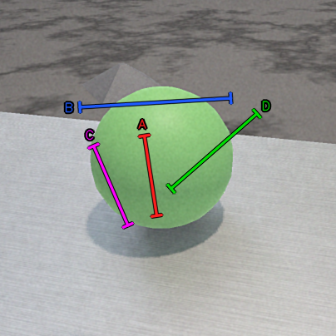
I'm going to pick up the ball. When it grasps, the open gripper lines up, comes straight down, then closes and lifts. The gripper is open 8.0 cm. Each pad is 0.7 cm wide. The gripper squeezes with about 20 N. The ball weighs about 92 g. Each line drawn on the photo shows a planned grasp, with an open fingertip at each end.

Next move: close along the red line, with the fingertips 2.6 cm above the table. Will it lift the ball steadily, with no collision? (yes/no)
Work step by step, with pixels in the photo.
Open fingertips: (144, 135) and (156, 215)
Way in: clear.
The fingers overlap it by 4.0 cm from their tips.
Width at the pads: 6.5 cm
Once gripped, the pads press on it about 10° from head-on.
Weight: about 92 g
Center of mass: (163, 157), 0.7 cm horizontally from the middle of where it's gripped
The pads can hold that.
Answer: yes
